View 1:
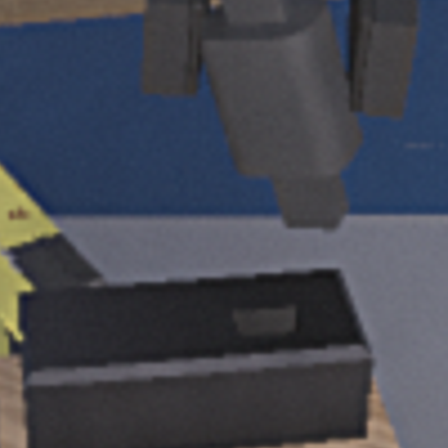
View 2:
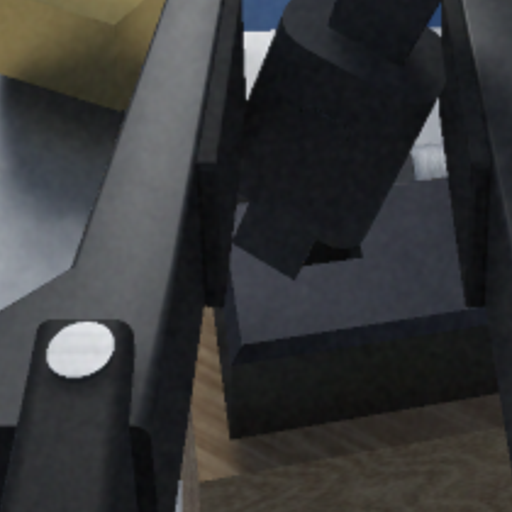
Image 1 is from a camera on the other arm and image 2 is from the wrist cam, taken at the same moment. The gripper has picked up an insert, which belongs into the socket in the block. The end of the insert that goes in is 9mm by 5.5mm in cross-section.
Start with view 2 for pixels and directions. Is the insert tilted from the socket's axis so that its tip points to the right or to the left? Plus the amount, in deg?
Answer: 16° left
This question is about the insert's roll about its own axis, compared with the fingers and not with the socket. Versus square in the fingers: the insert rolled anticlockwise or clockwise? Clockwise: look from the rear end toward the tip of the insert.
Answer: clockwise
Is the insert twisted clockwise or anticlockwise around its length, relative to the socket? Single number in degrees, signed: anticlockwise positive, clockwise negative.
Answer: -34
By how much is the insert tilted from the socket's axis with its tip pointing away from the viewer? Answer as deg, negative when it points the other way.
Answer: -1
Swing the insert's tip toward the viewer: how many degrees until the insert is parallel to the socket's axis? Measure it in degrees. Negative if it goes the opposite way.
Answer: -1
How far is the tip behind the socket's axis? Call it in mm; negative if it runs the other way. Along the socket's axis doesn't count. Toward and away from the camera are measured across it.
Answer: -10.8
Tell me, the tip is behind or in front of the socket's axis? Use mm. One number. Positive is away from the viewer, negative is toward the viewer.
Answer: -10.8
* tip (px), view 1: (317, 219)
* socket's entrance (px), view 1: (268, 321)
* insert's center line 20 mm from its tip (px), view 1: (287, 112)
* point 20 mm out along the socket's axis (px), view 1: (271, 214)
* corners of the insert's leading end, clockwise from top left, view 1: (299, 209), (348, 210), (336, 230), (287, 228)
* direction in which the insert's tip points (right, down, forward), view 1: [0.26, 0.87, 0.43]
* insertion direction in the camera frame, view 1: [-0.01, 0.90, 0.44]
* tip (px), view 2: (271, 246)
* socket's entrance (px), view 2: (323, 242)
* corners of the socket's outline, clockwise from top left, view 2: (284, 228), (353, 218), (363, 257), (292, 267)
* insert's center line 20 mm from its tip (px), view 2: (321, 138)
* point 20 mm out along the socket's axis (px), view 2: (331, 141)
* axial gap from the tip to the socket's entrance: 12.6 mm
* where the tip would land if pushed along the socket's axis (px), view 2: (268, 310)
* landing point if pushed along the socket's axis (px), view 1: (314, 284)
